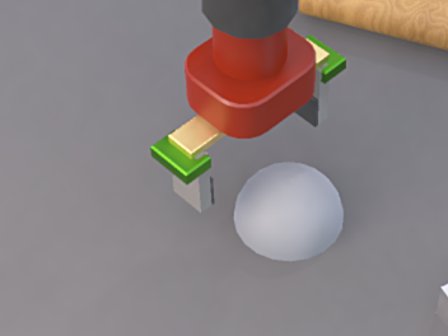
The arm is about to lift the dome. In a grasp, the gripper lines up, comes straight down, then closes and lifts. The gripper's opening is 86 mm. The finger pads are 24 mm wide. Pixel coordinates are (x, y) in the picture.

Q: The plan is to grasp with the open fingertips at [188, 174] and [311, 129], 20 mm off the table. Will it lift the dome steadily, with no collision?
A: No.
